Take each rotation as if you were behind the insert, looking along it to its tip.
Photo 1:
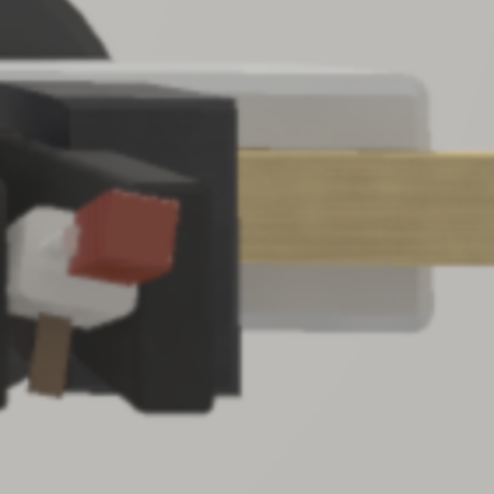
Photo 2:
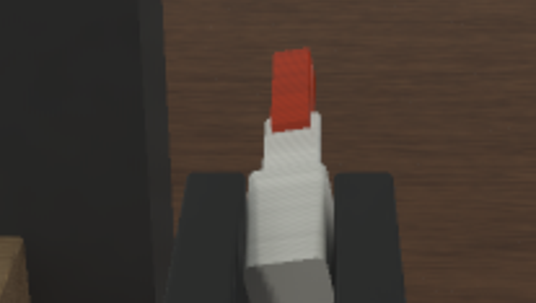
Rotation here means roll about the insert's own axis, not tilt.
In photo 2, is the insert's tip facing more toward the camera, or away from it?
Away

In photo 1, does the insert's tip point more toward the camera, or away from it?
Toward

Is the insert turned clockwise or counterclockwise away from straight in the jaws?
Counterclockwise
